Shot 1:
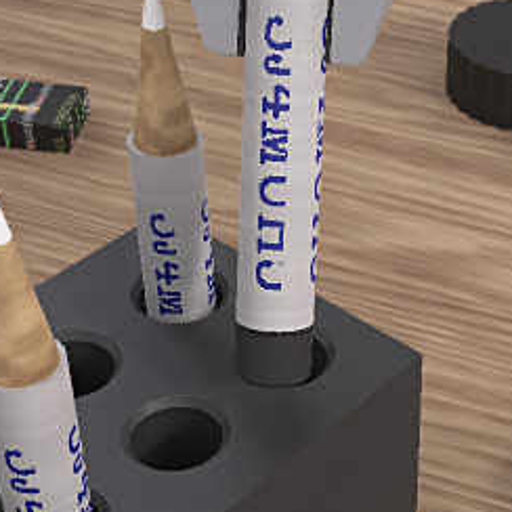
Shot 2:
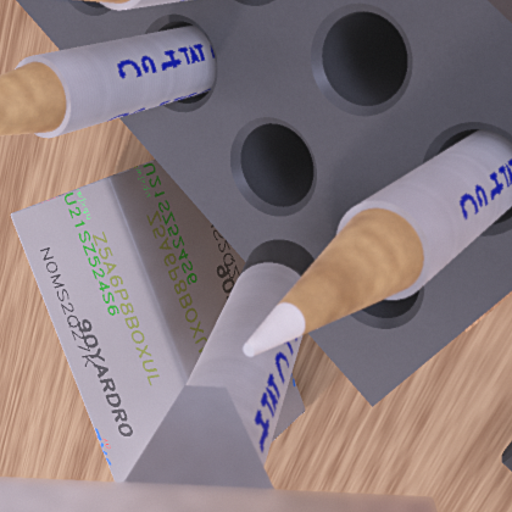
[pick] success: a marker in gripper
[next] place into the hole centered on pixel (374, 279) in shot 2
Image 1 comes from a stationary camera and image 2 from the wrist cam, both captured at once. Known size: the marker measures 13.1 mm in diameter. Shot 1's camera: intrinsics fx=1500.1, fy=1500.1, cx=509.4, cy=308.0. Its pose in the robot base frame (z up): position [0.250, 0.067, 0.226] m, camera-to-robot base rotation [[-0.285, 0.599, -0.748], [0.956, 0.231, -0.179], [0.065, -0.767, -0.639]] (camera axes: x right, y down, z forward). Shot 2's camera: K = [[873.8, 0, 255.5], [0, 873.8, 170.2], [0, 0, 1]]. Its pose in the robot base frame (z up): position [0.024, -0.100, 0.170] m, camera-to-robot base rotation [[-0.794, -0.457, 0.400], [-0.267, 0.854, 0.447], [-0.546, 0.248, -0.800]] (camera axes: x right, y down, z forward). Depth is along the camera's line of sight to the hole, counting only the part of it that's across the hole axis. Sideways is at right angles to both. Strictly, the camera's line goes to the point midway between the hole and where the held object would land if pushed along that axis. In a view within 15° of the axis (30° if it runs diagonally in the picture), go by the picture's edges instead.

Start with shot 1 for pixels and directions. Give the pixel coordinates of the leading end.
(272, 376)
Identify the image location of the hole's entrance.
(284, 353)
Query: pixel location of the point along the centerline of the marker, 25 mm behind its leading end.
(278, 237)
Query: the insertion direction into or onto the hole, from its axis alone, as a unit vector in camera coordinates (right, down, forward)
[-0.07, 0.77, 0.64]
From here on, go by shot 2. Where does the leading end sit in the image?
(282, 271)
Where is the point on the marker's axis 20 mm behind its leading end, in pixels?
(261, 327)
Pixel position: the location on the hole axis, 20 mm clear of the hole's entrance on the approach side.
(318, 323)
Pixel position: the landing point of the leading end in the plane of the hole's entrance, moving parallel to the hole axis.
(303, 257)
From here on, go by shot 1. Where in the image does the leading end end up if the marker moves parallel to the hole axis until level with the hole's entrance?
(273, 406)
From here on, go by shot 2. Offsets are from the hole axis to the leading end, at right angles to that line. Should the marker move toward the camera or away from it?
toward
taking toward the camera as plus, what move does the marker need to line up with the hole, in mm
+10 mm
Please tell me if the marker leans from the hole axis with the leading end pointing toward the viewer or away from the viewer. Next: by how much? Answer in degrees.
15° away
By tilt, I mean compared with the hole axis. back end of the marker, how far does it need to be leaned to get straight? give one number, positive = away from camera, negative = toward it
+15°
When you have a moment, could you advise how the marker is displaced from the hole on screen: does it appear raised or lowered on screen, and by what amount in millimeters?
Raised, 10 mm
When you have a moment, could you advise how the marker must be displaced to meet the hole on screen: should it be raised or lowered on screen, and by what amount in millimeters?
Lowered, 10 mm
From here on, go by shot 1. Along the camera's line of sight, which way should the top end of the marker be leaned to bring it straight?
Toward the camera
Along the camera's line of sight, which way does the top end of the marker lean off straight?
Away from the camera
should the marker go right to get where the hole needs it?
yes
